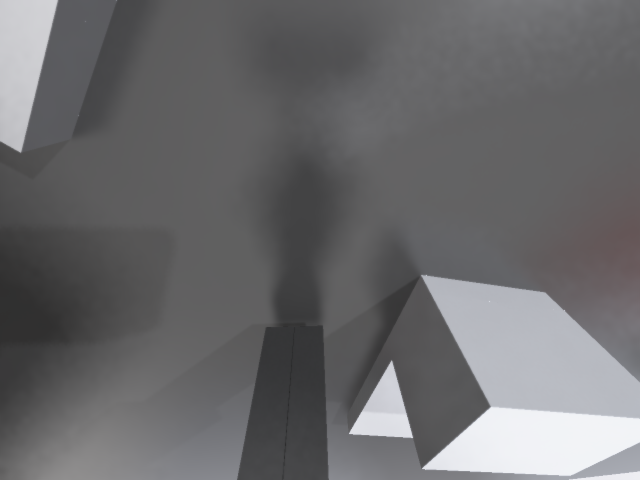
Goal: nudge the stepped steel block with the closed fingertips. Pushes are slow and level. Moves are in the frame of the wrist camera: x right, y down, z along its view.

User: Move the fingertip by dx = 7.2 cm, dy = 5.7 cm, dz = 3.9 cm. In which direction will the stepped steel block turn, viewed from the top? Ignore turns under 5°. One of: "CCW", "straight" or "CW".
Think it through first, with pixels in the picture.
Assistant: The push goes from [296, 340] to [432, 416].
In the picture, it goes mostly right.
The center of mass is at [462, 379]. Projected to the push's height, it's at [450, 355].
The push's line passes below the center of mass.
Pushing right, below the center of mass, turns it counterclockwise.
Answer: CCW
